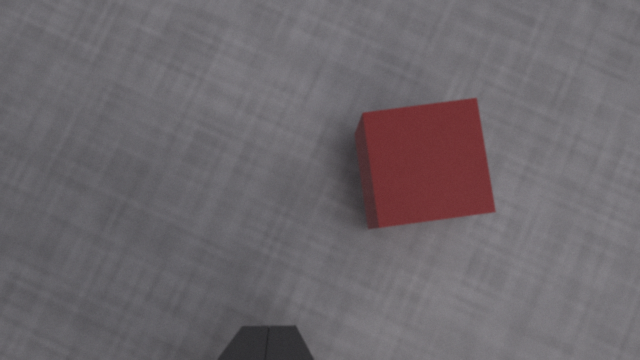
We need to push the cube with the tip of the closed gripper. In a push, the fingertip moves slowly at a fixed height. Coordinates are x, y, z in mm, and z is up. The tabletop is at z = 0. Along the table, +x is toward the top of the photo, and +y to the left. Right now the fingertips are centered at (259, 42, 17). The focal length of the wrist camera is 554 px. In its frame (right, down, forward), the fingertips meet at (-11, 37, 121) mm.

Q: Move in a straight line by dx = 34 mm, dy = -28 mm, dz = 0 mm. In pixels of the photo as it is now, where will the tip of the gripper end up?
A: (398, 193)

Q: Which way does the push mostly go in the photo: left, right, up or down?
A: up

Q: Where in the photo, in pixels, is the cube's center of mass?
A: (417, 169)

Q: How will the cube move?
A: It slides along with almost no turn.
